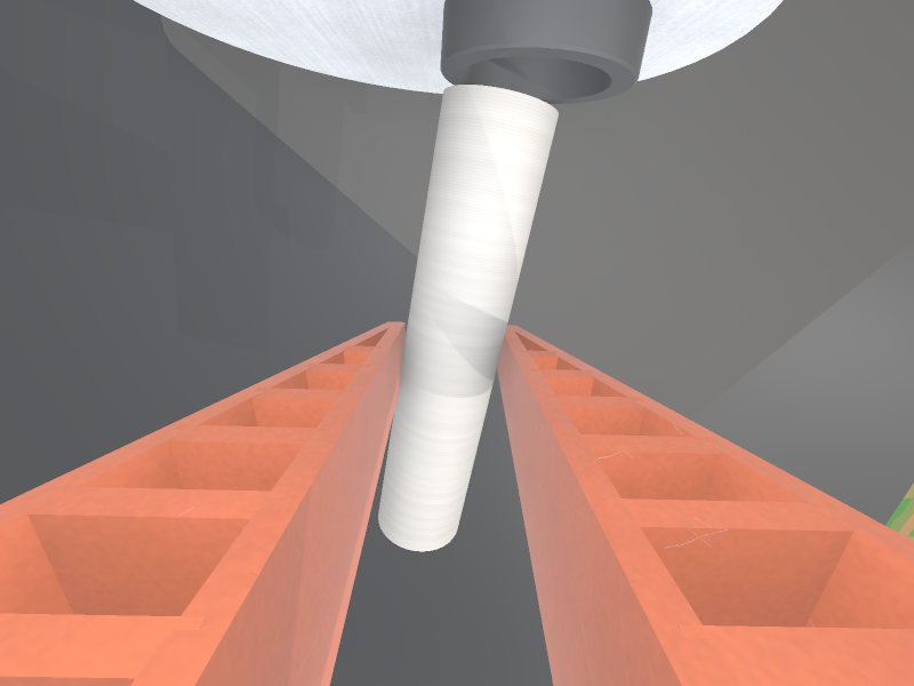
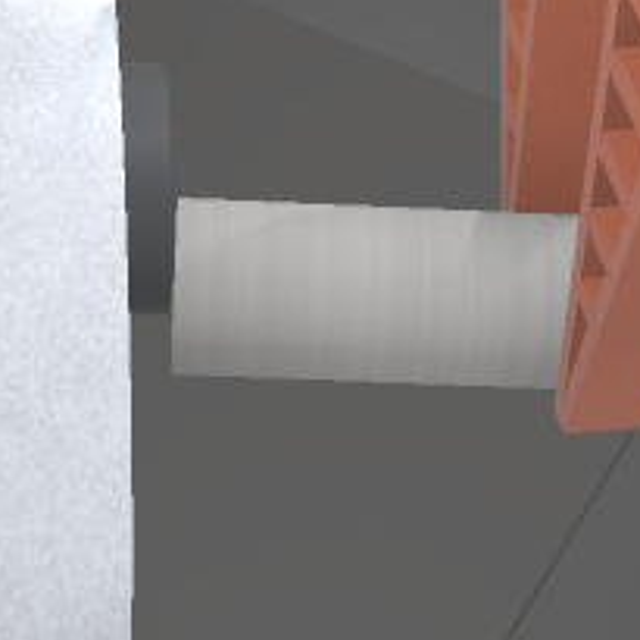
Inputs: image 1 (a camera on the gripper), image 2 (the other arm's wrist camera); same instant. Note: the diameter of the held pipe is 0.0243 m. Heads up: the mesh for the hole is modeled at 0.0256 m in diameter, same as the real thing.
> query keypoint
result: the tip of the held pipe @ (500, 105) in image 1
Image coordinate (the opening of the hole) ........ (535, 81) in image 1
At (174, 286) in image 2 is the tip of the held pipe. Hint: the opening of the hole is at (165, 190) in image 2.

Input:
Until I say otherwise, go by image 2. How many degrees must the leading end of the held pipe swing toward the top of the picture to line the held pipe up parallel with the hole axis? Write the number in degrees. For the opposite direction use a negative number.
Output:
-3

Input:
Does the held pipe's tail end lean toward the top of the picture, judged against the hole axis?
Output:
No

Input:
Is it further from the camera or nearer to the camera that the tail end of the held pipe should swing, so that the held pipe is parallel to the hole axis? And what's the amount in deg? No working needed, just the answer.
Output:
Further, 5 deg

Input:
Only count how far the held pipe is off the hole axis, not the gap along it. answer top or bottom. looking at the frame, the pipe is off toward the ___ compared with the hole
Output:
bottom

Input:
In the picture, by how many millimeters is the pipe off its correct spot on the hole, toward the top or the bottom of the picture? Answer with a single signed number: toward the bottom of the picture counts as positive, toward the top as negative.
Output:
+13 mm

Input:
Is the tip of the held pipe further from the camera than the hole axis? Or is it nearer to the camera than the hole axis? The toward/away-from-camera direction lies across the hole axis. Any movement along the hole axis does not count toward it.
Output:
Further

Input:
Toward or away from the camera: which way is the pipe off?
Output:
Away from the camera

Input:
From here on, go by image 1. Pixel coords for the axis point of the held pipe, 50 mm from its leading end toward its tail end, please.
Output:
(455, 330)

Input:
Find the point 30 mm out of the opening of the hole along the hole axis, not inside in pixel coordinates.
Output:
(512, 255)

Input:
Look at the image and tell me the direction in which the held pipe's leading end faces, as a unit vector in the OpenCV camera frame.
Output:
[0.19, -0.92, -0.33]

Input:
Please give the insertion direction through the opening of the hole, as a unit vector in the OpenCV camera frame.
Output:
[0.08, -0.93, -0.35]

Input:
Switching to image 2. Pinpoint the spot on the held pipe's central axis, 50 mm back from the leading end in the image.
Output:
(533, 300)

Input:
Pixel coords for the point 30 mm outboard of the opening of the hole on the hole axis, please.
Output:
(384, 186)

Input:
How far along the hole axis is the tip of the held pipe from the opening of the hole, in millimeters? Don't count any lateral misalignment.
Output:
1 mm

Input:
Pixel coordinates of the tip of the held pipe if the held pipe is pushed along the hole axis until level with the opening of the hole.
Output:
(164, 286)

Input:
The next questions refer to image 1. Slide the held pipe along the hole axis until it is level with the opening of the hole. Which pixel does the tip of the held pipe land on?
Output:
(501, 97)

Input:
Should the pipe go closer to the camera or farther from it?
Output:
Closer

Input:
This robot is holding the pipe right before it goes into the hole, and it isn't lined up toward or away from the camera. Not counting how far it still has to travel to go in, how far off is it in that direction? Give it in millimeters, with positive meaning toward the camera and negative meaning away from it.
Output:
-13 mm
